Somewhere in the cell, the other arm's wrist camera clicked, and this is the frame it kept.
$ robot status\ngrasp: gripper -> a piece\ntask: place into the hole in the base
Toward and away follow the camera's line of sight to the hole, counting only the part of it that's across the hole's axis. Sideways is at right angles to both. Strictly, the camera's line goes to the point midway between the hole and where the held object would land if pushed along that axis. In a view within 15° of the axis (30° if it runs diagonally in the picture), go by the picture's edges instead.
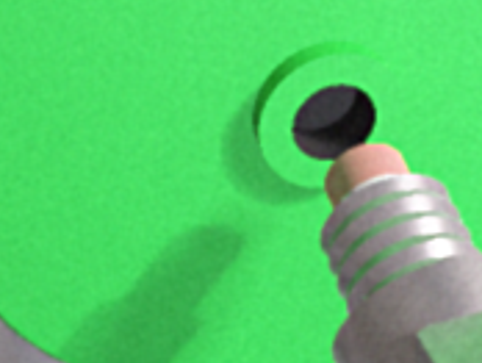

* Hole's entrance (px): [334, 123]
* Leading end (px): [362, 172]
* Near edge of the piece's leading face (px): [348, 150]
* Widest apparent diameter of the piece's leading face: 79 px
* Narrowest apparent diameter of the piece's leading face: 49 px
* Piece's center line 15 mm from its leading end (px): [406, 268]
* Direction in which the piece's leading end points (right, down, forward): [-0.33, -0.68, 0.65]
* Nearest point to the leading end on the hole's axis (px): [358, 163]
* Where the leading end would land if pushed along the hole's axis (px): [338, 131]
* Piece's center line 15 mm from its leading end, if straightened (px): [407, 247]
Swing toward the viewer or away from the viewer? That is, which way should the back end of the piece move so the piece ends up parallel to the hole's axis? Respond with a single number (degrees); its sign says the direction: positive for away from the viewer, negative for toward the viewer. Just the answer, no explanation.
-12
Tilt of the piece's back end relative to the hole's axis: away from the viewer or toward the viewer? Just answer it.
Away
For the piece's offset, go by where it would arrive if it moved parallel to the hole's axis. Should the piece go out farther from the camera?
No
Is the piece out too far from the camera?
Yes
